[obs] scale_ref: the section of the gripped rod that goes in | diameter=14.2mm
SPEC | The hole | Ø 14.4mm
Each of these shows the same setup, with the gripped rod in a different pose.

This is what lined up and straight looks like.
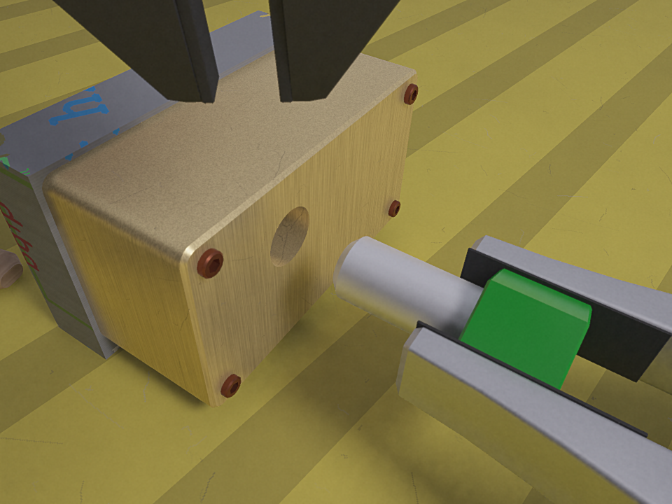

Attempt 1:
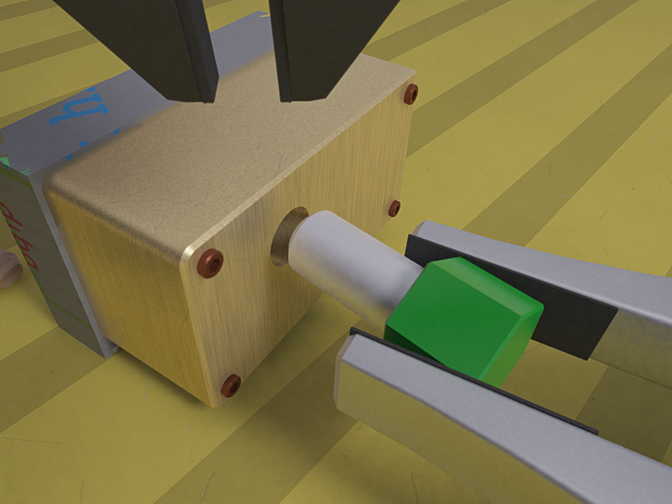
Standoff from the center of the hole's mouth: 6.0 mm

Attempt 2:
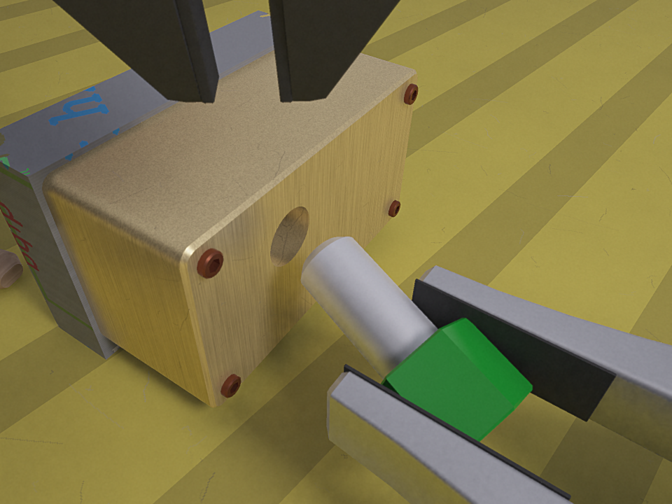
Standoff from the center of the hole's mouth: 9.9 mm

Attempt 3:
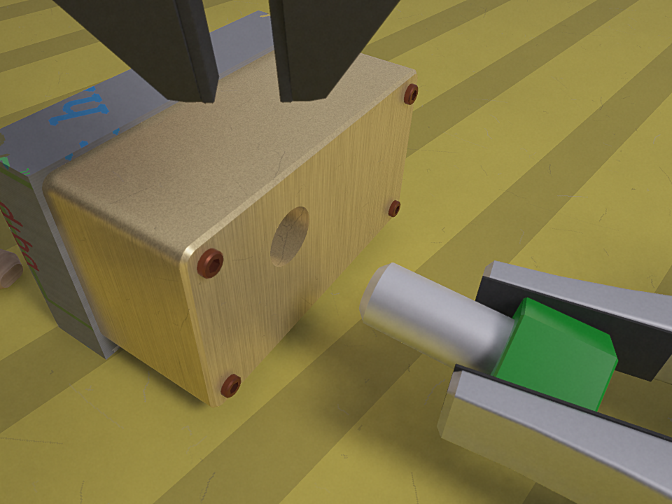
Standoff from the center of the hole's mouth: 20.7 mm

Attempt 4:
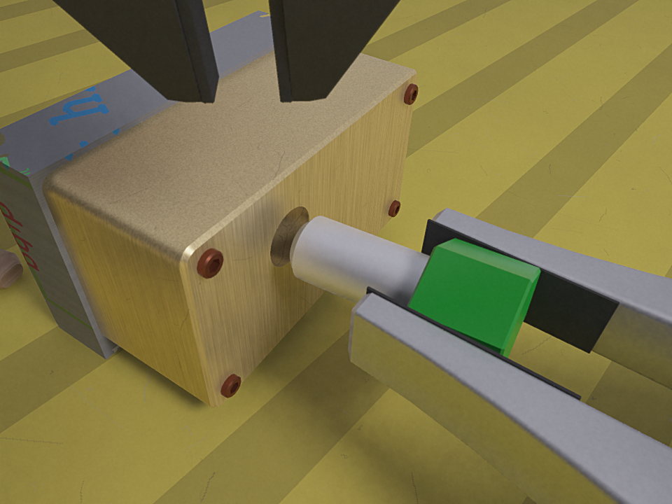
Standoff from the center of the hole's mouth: 4.5 mm

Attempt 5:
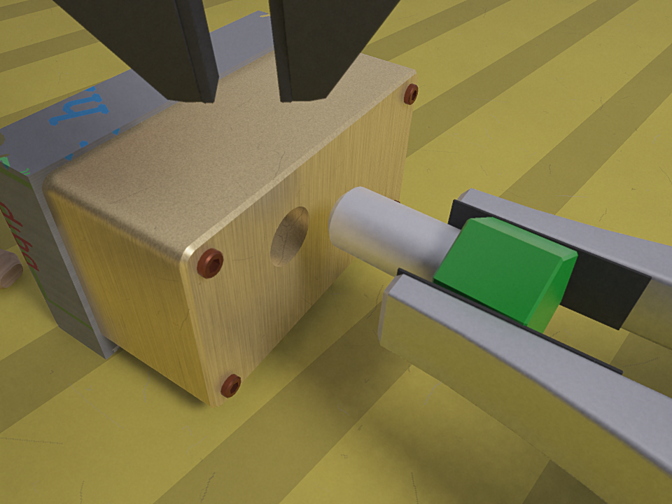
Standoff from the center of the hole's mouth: 8.0 mm

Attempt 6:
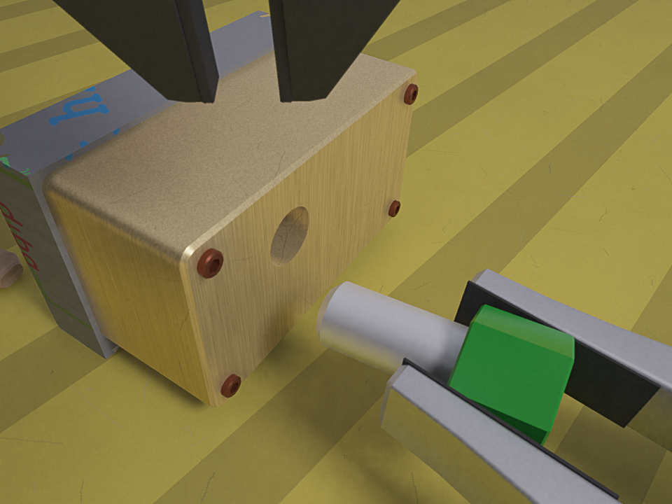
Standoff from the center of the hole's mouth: 15.4 mm

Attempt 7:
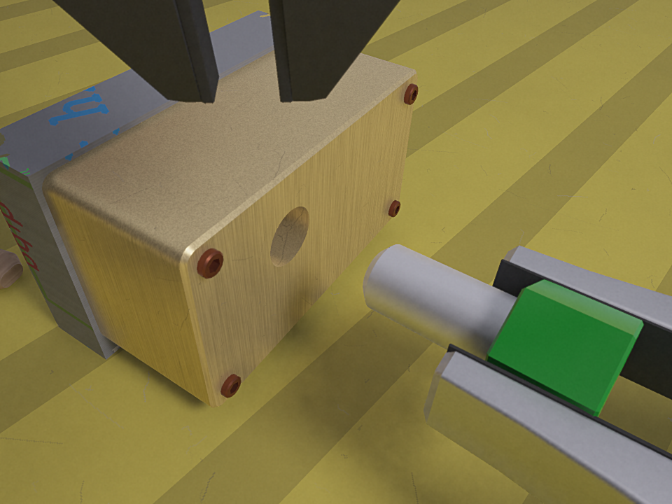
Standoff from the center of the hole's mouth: 21.9 mm
